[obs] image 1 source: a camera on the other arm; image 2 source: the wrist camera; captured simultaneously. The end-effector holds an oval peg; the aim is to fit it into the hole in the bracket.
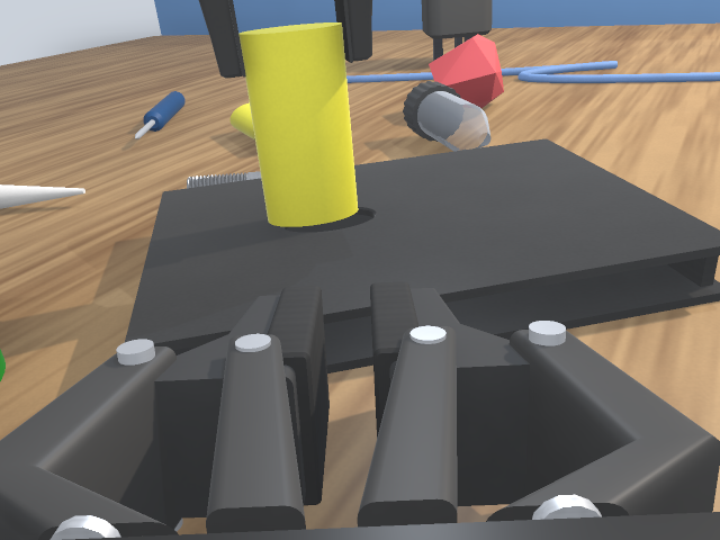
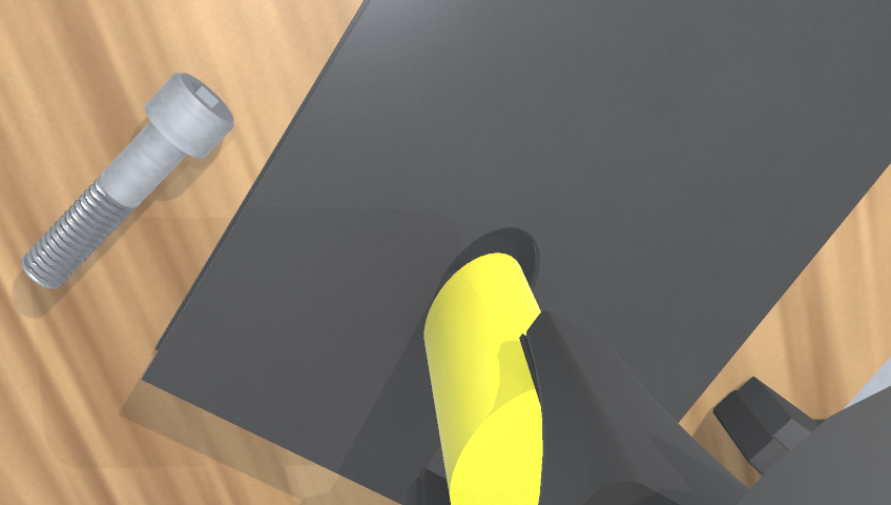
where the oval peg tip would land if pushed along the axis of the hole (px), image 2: (472, 305)
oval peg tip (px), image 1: (313, 214)
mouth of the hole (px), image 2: (485, 288)
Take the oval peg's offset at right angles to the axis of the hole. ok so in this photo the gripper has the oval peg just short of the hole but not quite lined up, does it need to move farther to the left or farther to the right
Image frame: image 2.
farther to the right
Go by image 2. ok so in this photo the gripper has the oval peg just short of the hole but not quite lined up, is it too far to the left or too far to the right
too far to the left
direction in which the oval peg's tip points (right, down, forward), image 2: [-0.10, -0.37, 0.93]
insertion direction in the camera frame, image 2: [-0.10, -0.37, 0.93]
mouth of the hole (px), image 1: (329, 218)
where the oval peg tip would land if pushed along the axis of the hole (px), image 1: (314, 220)
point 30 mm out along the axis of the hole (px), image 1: (316, 99)
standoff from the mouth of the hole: 2 mm
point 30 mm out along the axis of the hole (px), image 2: (514, 374)
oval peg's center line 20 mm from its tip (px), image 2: (489, 366)
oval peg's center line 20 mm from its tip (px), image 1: (304, 136)
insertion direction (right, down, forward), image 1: [0.08, 0.89, 0.45]
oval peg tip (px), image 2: (473, 309)
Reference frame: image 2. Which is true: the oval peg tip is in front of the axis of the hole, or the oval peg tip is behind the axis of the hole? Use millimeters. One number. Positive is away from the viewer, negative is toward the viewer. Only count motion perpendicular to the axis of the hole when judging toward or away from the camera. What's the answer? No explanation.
2
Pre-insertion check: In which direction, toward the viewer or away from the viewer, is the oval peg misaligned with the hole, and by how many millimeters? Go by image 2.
Away from the viewer, 2 mm
